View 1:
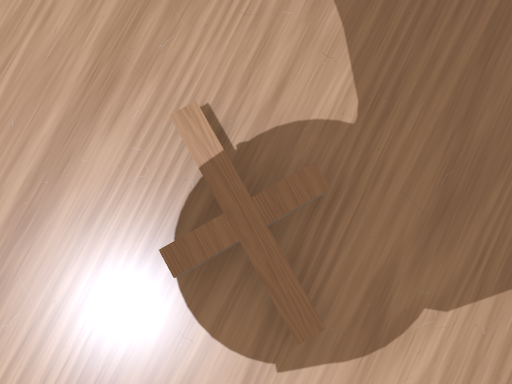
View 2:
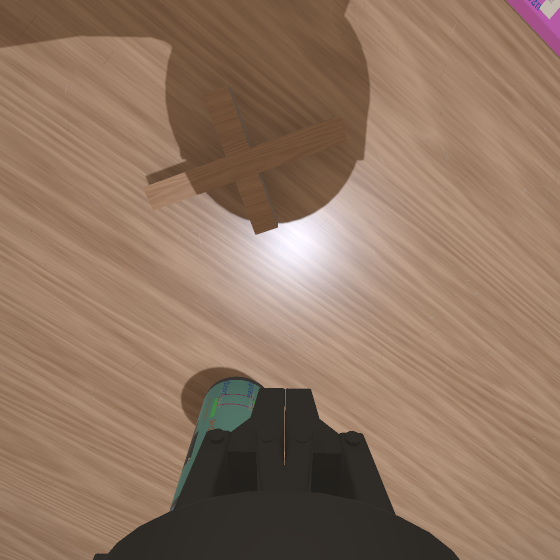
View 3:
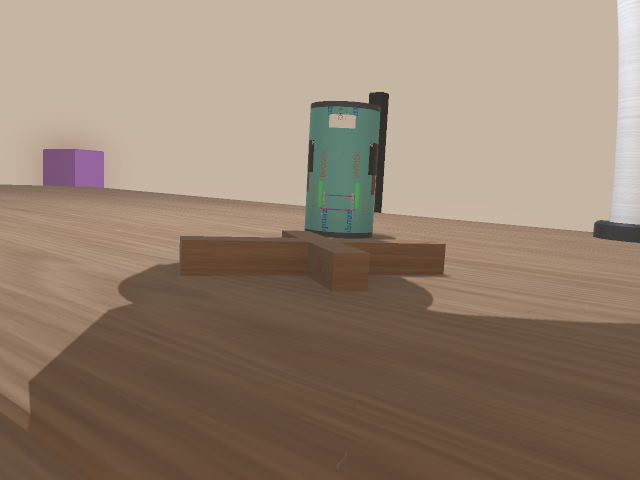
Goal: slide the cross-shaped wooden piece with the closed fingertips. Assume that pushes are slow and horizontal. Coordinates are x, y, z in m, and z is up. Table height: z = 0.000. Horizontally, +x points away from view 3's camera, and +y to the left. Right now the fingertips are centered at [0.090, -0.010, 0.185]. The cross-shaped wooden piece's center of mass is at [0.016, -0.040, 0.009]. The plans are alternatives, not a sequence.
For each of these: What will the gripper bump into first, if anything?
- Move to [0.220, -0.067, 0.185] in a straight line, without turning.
Nothing
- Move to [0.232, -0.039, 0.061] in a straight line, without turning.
The can
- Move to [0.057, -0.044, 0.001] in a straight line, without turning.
The cross-shaped wooden piece
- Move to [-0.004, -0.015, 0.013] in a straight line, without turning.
The cross-shaped wooden piece
